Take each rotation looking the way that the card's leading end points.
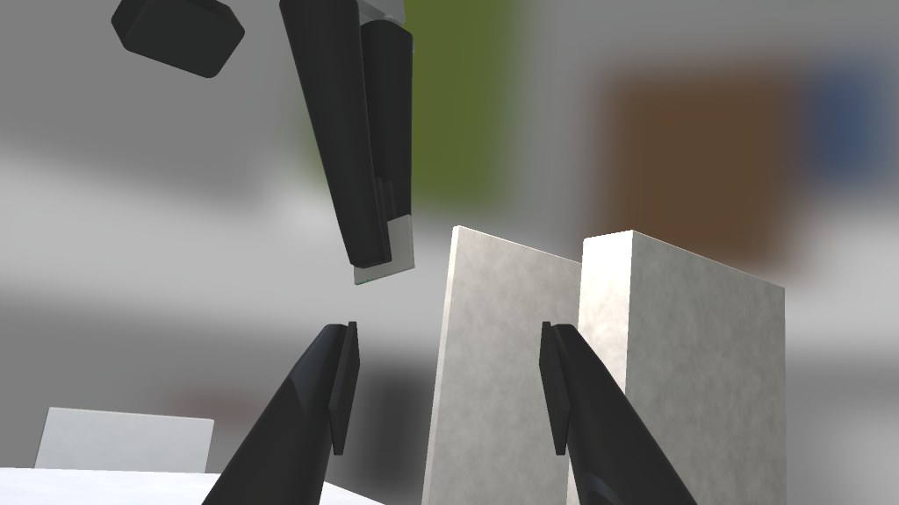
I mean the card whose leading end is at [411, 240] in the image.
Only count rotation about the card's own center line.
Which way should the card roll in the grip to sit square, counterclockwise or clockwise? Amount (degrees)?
11° clockwise

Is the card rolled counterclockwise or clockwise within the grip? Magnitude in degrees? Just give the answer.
11° counterclockwise

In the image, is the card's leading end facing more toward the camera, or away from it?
Toward
